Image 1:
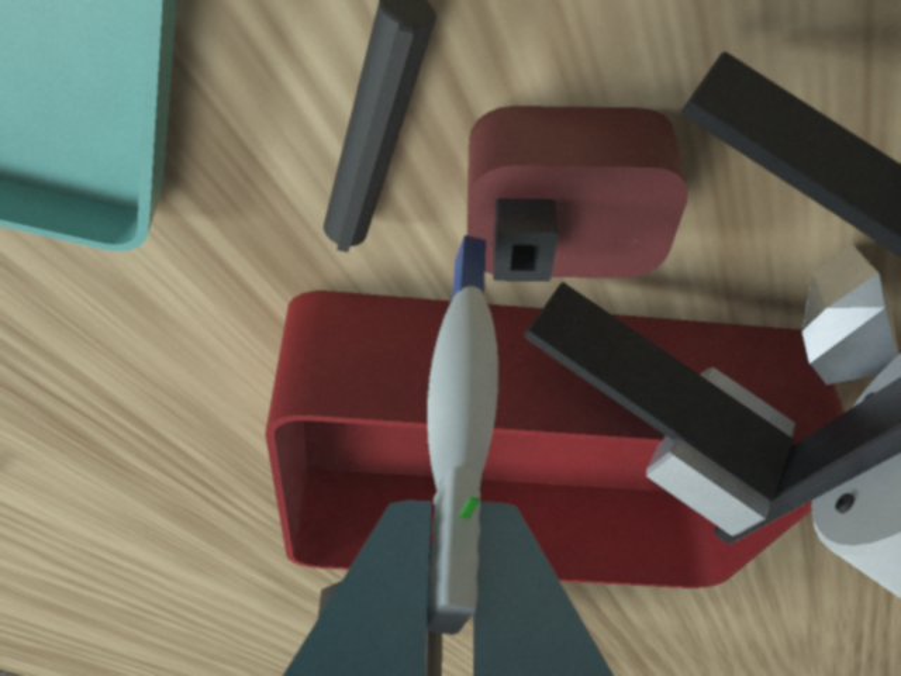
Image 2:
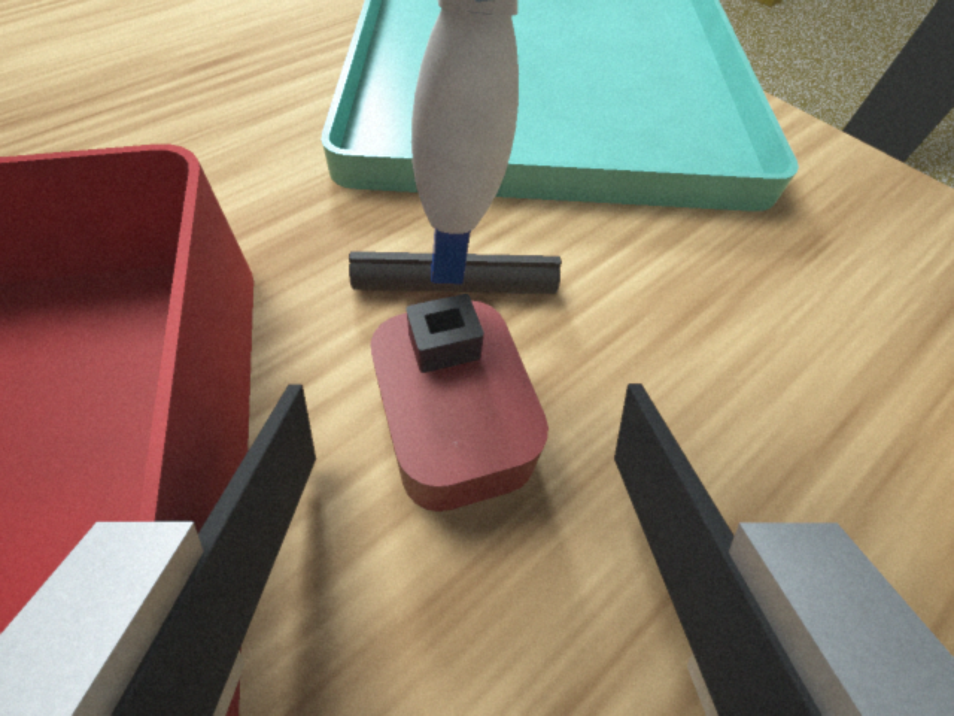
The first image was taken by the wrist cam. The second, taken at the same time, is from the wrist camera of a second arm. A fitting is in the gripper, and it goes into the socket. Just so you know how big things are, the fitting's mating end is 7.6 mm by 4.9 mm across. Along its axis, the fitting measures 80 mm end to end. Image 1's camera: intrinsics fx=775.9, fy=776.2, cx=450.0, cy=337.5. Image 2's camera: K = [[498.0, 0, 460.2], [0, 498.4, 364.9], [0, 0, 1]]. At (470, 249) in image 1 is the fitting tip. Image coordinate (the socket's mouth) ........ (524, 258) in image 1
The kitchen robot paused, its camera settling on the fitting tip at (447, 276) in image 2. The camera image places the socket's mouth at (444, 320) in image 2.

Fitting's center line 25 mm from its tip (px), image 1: (465, 337)
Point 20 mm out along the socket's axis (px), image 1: (528, 331)
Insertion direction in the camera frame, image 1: [0.02, -0.81, 0.59]
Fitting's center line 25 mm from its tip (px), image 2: (456, 189)
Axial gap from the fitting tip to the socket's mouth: 1.3 mm
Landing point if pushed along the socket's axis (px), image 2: (447, 280)
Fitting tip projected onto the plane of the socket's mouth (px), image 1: (470, 244)

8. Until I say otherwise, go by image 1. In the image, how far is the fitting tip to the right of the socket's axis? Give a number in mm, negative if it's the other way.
-11.6

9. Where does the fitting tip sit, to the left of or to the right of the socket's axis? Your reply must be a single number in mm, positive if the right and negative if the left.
-11.6

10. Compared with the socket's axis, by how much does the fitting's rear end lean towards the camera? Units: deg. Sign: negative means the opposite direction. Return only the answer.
5

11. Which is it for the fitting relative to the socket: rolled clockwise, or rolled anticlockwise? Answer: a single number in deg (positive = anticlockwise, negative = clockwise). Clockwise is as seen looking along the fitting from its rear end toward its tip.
-14

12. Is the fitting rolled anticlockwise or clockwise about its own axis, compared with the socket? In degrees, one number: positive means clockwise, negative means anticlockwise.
14

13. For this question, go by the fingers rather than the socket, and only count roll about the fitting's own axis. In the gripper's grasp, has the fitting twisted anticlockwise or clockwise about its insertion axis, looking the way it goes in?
Clockwise

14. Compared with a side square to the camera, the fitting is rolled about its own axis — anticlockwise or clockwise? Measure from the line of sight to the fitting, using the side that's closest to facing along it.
Clockwise

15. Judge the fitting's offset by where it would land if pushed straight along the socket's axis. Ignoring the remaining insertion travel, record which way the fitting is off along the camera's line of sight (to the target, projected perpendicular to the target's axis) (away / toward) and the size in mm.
Toward, 4.8 mm

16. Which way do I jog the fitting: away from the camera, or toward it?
away
